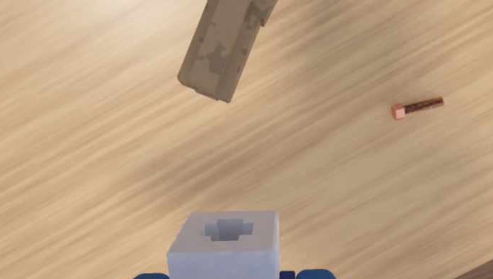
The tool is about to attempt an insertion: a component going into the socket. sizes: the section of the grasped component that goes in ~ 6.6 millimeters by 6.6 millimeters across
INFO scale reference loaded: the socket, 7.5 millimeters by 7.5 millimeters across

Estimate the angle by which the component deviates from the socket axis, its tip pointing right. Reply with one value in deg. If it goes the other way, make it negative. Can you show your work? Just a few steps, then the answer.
Tip at (203, 91)
10 mm back along its center line: (233, 17)
If it were straight, that would be at (195, 5)
The difference has a component of 36.9 px right
At about 8.37 px/mm, that's 36.9 / 8.37 = 4.4 mm
Its tail end leans asin(4.4 / 10) = 26° that way, so its tip points left
Answer: -26
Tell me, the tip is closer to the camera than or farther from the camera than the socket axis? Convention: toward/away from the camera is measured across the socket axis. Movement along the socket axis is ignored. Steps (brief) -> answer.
Tip at (203, 91), socket at (227, 229)
Gap along the axis ≈ 20.3 mm
Pushed straight in, it lands at (217, 240)
Its miss has a component of 9.7 px closer to the camera
Scale that way ≈ 3.02 px/mm
Offset = 9.7 / 3.02 = 3.2 mm
Answer: Closer
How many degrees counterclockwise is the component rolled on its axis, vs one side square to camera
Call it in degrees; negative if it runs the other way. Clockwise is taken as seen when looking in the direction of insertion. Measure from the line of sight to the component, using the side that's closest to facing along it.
-11
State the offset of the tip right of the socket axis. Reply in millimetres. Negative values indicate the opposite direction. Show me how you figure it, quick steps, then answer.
Tip at (203, 91), socket at (227, 229)
Gap along the axis ≈ 20.3 mm
Pushed straight in, it lands at (217, 240)
Its miss has a component of 10.8 px left
Scale that way ≈ 7.13 px/mm
Offset = 10.8 / 7.13 = 1.5 mm
Answer: -1.5
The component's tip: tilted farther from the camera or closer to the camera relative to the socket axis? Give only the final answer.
Closer
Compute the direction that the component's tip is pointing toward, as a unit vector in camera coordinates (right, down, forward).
[-0.36, 0.93, -0.04]
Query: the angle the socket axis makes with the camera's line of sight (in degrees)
65°
